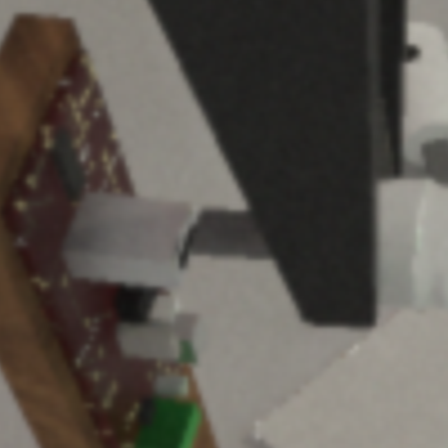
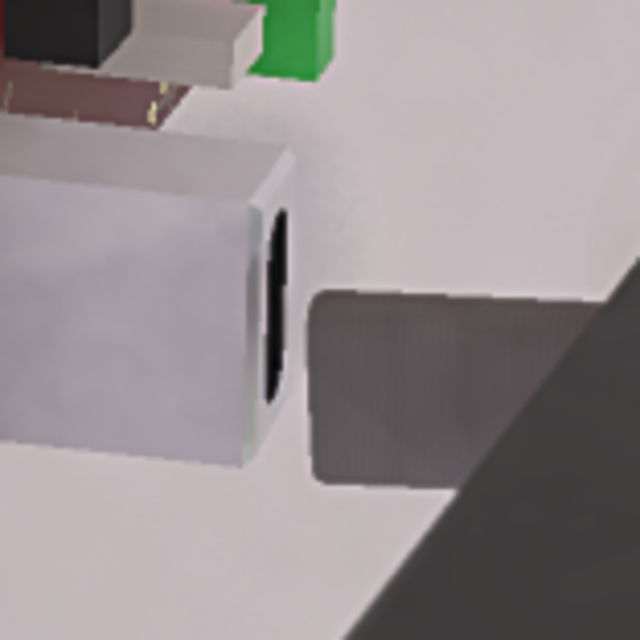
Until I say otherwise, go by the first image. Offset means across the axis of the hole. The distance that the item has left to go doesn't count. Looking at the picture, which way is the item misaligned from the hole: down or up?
Up

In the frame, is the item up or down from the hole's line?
It's up from the line in the frame.

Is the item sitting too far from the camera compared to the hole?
No

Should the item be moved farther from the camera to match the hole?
Yes

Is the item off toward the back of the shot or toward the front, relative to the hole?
Toward the front

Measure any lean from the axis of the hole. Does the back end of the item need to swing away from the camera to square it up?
No

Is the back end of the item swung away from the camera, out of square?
Yes

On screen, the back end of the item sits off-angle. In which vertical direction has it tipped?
Up

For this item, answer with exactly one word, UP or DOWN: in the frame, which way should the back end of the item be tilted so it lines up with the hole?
DOWN

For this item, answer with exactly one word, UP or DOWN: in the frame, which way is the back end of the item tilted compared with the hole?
UP
